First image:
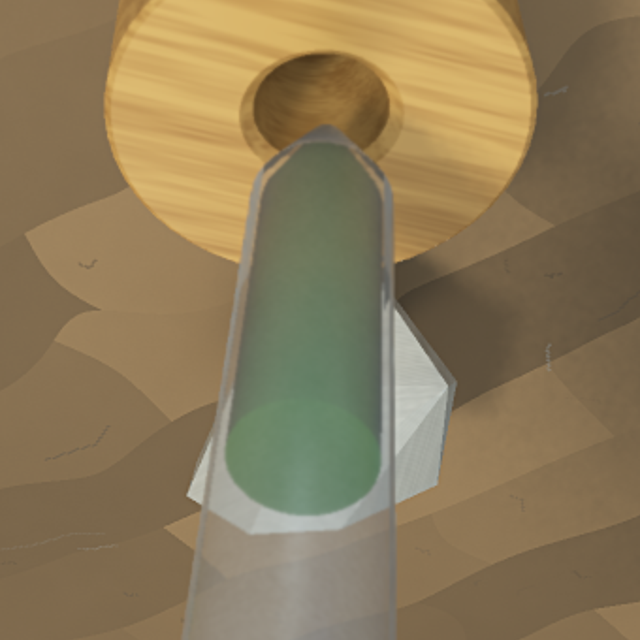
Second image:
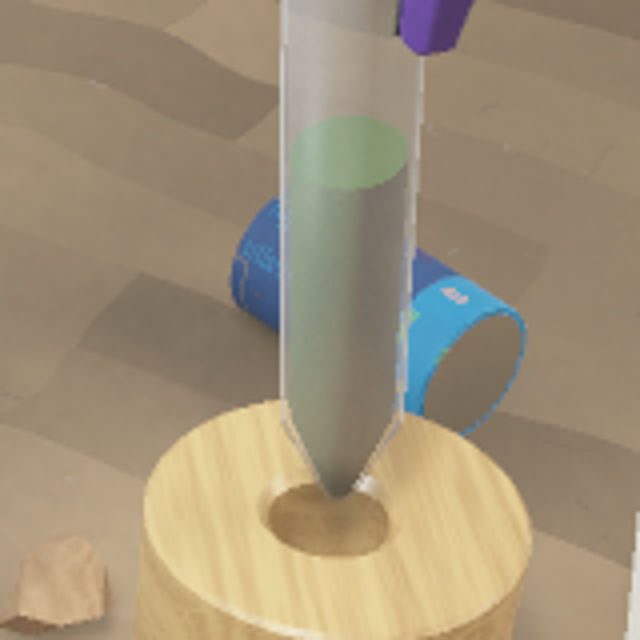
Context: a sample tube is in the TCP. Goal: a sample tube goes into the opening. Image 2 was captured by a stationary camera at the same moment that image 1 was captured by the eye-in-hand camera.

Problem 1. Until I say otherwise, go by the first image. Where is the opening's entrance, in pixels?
x=321, y=117
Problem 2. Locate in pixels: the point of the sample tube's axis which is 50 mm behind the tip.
x=310, y=349
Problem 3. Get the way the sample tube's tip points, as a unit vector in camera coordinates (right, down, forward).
[0.08, -0.52, 0.85]
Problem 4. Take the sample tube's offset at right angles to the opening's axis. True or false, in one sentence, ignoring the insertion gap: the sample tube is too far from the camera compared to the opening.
True, it is too far from the camera.
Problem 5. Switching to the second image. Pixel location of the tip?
x=338, y=491
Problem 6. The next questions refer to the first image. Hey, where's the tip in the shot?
x=326, y=138
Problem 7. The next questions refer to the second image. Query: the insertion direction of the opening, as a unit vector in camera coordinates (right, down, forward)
[-0.03, 0.68, 0.73]
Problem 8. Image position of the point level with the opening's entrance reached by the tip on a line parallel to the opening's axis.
x=336, y=506
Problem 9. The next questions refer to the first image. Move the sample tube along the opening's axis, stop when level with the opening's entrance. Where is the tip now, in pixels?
x=325, y=125
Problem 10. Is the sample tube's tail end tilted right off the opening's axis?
No
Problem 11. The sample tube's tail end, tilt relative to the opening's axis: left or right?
Left
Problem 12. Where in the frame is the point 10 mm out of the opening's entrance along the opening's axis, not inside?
x=323, y=159
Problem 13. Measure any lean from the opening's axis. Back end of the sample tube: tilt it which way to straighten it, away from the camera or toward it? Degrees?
Away from the camera, 9°
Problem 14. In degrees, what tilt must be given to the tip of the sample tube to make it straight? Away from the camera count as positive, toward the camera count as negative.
-9°
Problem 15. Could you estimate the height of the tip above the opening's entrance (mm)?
3.2 mm
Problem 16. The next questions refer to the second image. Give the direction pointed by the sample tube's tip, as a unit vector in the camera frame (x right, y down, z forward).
[0.08, 0.59, 0.81]
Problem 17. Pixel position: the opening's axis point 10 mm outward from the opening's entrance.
x=337, y=463
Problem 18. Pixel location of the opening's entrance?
x=330, y=511
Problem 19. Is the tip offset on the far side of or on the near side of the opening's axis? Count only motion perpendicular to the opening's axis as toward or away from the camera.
Far side
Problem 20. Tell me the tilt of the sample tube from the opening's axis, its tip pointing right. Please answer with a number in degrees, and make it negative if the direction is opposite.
5
